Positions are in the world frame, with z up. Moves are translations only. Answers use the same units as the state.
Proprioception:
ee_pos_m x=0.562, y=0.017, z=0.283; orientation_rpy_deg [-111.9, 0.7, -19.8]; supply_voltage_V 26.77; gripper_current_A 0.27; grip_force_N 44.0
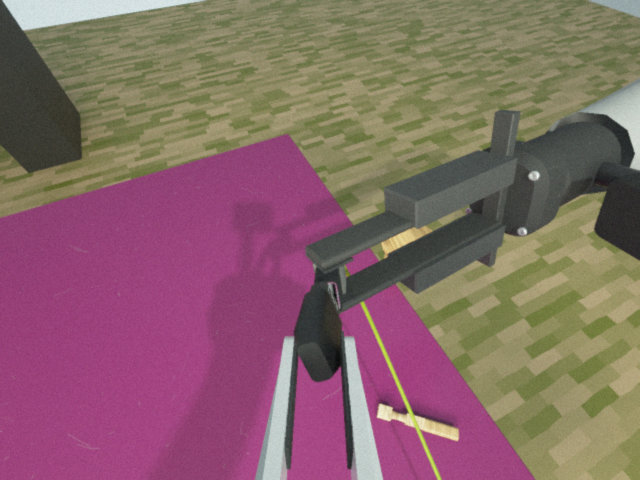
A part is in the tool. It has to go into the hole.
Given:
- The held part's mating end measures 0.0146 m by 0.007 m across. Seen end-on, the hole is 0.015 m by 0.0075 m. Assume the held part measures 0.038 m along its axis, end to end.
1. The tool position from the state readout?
x=0.562, y=0.017, z=0.283
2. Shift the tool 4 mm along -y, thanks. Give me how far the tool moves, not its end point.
x=0.000, y=-0.004, z=0.000
